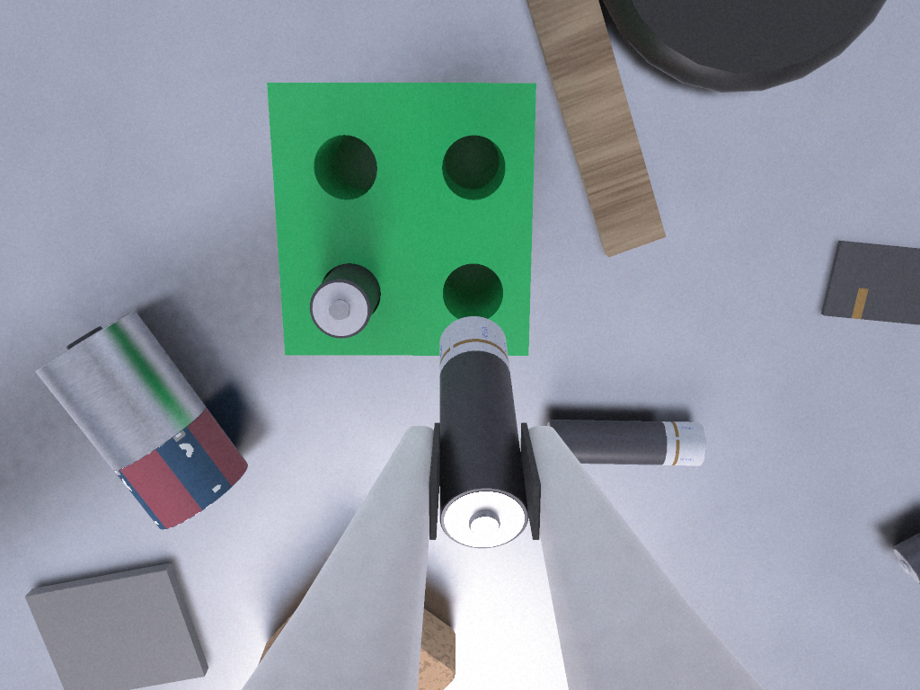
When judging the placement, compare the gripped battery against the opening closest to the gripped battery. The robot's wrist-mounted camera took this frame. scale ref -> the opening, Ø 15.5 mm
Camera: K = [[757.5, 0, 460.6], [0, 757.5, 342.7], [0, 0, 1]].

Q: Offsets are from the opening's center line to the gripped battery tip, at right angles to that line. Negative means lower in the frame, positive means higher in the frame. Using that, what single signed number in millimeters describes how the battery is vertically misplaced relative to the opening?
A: -3.6 mm
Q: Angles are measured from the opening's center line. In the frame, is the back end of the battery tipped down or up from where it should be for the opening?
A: down
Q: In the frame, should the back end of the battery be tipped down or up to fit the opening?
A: up
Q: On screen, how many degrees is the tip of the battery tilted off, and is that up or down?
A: 18°, up
